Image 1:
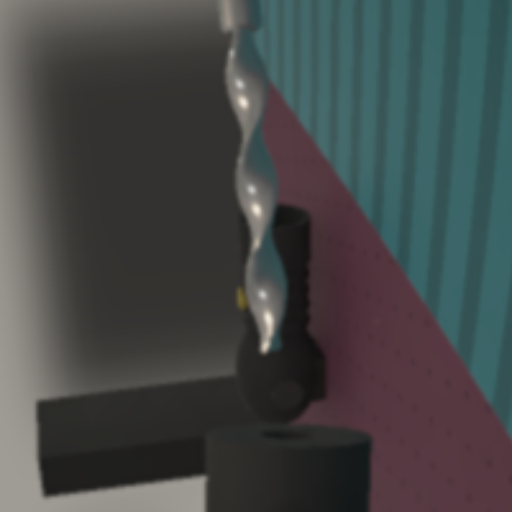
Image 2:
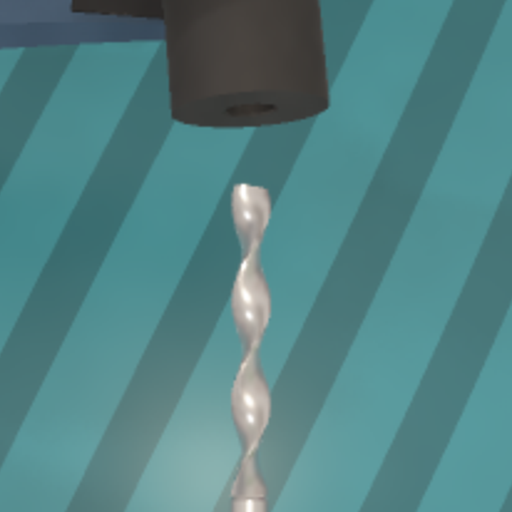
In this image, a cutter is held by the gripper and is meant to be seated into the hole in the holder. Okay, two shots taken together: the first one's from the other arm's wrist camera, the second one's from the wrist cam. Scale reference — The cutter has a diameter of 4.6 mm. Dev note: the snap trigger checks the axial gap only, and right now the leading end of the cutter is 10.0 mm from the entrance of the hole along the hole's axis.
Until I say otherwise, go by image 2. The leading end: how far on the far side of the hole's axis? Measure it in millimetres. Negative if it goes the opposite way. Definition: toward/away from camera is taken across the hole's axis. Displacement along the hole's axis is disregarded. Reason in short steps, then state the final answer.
Image 2: leading end at [251, 188], hole at [250, 110]
Image 1: leading end at [271, 348], hole at [289, 434]
Let g be the gap along the axis, d the offset away from image 2's camera, and s the offset to the right in image 2
s ≈ -0.6 mm
In image 2 it looks 9.2 mm out along the axis: 0.97 g + 0.22 d = 9.2
In image 1 it looks -2.2 mm across the axis (right is positive): 0.96 d - 0.27 s = -2.2
Solving: g = 10.0 mm, d = -2.5 mm
Answer: -2.5
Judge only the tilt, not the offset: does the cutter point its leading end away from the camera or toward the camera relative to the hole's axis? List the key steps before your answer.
If it were straight, the cutter would be seen about 81° from end-on
It's seen about 75° from end-on
Its tail end leans 81 - 75 = 6° toward the camera, so its leading end points away from the camera
Answer: away
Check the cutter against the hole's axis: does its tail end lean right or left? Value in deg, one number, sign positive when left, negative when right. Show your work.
Leading end at [251, 188]
30 mm back along its center line: [250, 445]
If it were straight, that would be at [267, 444]
The difference has a component of 17.2 px left
At about 8.65 px/mm, that's 17.2 / 8.65 = 2.0 mm
Its tail end leans asin(2.0 / 30) = 4° that way, so its leading end points right
Answer: 4
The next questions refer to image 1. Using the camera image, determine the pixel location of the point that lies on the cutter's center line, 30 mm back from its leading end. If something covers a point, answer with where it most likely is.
[247, 81]
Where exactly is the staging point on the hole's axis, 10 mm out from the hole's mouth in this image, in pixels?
[290, 347]
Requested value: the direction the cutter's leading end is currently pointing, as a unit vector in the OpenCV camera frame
[0.10, 0.97, 0.22]
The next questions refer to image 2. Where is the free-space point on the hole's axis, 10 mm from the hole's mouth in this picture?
[256, 191]
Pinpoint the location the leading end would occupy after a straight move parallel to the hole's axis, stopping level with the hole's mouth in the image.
[244, 106]
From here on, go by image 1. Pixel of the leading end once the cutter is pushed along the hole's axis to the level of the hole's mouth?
[269, 435]
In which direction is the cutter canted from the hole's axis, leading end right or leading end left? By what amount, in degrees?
right, 5°
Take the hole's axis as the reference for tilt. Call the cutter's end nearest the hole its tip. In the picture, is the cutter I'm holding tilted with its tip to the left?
No
